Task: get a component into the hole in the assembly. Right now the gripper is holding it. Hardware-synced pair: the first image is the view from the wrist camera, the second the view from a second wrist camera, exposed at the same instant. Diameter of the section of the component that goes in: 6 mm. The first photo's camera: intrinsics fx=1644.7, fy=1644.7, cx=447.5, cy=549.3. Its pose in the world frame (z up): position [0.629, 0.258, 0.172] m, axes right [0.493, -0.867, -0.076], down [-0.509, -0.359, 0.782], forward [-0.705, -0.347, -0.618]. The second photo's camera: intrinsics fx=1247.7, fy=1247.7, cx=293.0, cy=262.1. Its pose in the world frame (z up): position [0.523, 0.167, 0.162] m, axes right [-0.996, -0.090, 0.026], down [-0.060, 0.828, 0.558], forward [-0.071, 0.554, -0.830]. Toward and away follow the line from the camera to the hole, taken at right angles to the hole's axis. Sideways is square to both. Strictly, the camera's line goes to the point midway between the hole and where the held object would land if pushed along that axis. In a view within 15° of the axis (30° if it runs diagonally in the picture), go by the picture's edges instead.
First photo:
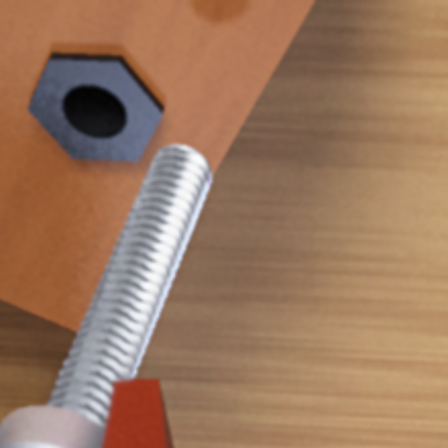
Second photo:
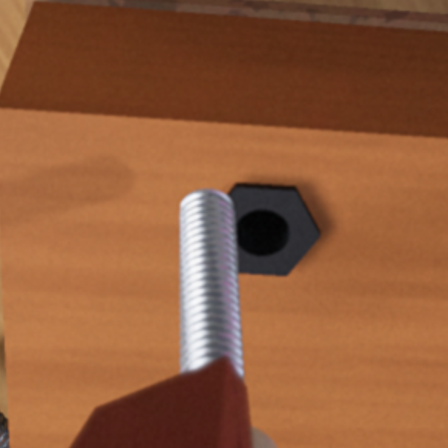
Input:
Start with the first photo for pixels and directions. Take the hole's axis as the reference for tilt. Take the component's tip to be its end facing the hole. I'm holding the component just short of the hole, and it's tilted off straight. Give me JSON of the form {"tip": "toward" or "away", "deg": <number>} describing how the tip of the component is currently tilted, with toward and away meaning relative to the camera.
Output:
{"tip": "toward", "deg": 2}
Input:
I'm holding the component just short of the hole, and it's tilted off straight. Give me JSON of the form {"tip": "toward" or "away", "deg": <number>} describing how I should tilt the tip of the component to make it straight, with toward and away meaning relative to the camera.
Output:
{"tip": "away", "deg": 2}
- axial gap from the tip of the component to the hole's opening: 9.8 mm
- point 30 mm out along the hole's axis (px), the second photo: (263, 394)
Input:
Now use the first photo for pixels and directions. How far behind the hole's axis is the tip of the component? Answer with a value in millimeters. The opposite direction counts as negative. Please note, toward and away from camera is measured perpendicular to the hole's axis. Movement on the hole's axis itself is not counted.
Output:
-5.4
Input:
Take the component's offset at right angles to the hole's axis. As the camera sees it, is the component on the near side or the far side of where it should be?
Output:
the near side
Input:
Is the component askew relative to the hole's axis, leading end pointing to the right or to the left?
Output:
right
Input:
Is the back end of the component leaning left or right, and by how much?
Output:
Left, 5°
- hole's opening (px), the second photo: (262, 233)
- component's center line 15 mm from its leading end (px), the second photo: (209, 297)
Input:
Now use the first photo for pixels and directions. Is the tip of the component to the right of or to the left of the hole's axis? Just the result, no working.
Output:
right
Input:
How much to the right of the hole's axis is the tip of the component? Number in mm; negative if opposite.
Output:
9.8
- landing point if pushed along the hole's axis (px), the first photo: (200, 105)
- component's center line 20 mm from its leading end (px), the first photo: (124, 308)
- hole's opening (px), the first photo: (94, 112)
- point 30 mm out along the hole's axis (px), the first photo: (25, 315)
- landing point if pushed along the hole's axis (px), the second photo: (209, 164)
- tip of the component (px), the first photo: (183, 167)
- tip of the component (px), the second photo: (207, 208)
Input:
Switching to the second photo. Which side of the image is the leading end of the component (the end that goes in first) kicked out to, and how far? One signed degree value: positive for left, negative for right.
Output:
3°
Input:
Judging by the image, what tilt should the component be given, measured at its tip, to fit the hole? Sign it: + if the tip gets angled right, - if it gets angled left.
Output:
3°
